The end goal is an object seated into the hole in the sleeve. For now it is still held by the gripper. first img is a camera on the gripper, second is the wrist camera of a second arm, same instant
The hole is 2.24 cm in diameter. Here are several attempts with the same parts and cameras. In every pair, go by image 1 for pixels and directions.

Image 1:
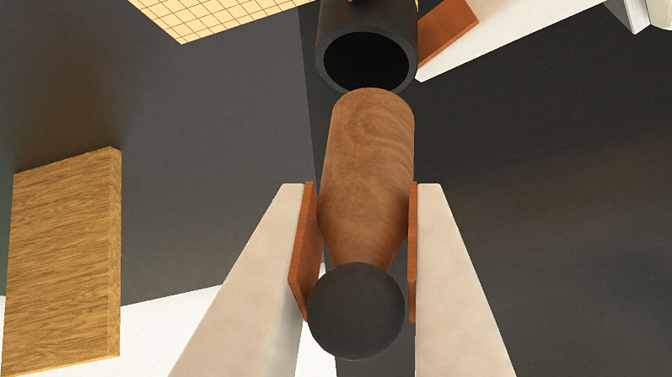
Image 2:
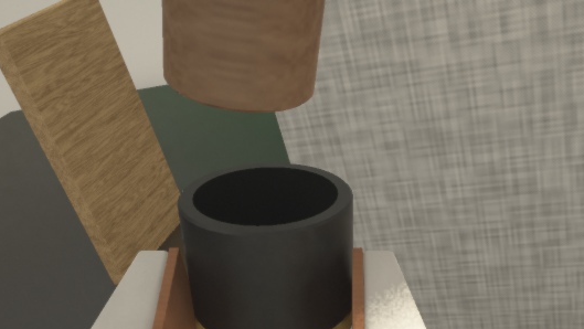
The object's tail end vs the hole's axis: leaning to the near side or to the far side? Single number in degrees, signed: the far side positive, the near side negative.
-10
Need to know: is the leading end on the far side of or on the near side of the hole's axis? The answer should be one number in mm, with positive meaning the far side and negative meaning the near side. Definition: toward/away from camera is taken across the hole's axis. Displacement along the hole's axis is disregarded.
1.0
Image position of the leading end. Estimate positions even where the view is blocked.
[373, 119]

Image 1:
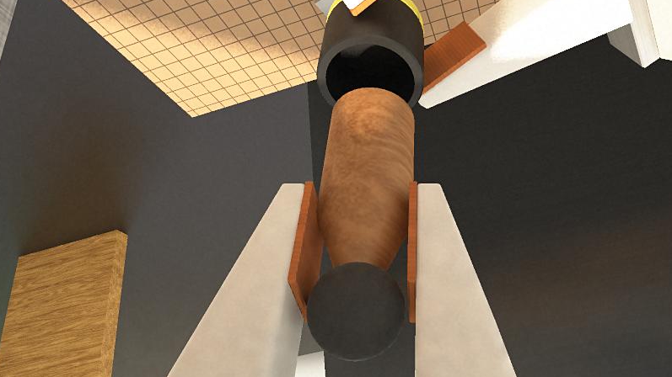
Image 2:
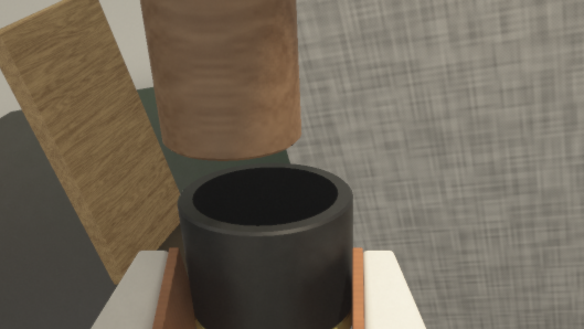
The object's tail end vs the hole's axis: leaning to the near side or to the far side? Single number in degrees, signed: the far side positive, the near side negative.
0
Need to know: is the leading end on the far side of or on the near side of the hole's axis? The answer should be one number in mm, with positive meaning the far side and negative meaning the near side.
4.5
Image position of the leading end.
[373, 119]
